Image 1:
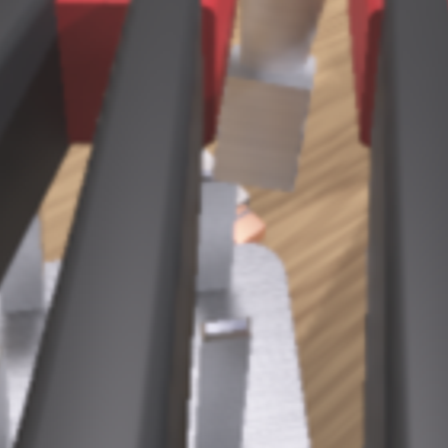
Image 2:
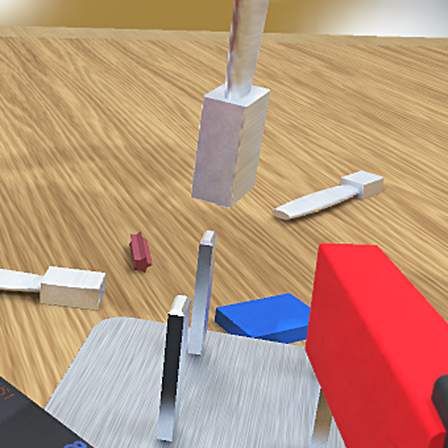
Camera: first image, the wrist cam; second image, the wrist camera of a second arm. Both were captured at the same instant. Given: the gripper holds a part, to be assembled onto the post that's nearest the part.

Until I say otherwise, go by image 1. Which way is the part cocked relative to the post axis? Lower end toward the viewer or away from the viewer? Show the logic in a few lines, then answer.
If it were straight, the part would be seen about 45° from end-on
It's seen about 48° from end-on
Its top leans 48 - 45 = 3° away from the viewer, so its lower end points toward the viewer
Answer: toward
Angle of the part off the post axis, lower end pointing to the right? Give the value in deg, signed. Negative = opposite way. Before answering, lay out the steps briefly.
Lower end at [255, 168]
30 mm back along its center line: [277, 28]
If it were straight, that would be at [266, 33]
The difference has a component of 10.9 px to the right
At about 5.86 px/mm, that's 10.9 / 5.86 = 1.9 mm
Its top leans asin(1.9 / 30) = 4° that way, so its lower end points to the left
Answer: -4
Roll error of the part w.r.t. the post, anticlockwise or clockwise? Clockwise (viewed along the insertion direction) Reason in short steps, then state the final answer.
Across its lower end, its midline runs from [214, 162] to [295, 174]
Matched to the post, that would run from [214, 169] to [295, 167]
So it's rolled about 13° clockwise
Answer: clockwise
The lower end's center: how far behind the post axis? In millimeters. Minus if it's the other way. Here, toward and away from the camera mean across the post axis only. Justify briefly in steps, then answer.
Image 1: lower end at [255, 168], post at [226, 326]
Image 2: lower end at [223, 191], post at [180, 302]
Let g be the gap along the axis, d the offset away from image 1's camera, and s the offset to the right in image 1
s ≈ 3.1 mm
In image 1 it looks 24.4 mm out along the axis: 0.58 g + 0.81 d - 0.01 s = 24.4
In image 2 it looks 24.9 mm out along the axis: 0.89 g - 0.13 d - 0.44 s = 24.9
Solving: g = 30.7 mm, d = 8.2 mm
Answer: 8.2
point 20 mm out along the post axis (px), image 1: [232, 248]
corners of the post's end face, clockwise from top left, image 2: [179, 295], [187, 296], [181, 310], [173, 308]
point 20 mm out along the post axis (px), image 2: [187, 224]
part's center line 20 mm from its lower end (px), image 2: [236, 103]
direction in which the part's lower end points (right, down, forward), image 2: [-0.11, 0.89, 0.45]
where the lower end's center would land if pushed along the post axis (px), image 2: [209, 315]
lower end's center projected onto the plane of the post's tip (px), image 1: [245, 286]
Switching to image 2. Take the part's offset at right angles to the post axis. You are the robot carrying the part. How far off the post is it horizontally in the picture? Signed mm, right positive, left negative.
+7.1 mm
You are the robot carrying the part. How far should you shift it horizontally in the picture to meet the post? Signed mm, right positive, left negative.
-7.1 mm
